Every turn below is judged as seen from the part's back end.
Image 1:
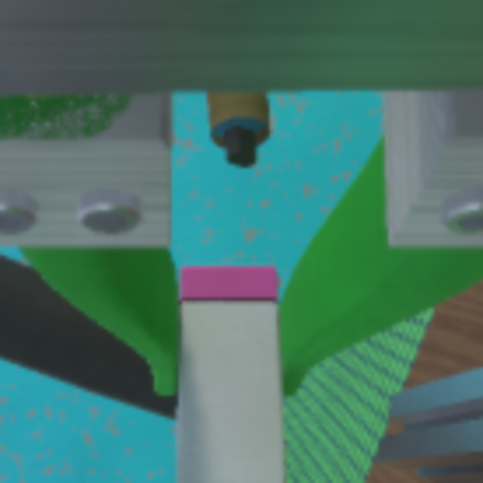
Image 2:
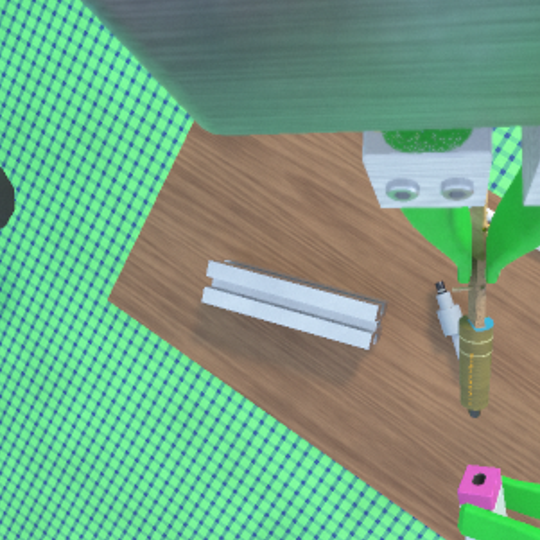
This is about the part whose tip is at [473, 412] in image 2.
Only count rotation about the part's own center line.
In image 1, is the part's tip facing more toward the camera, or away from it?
toward
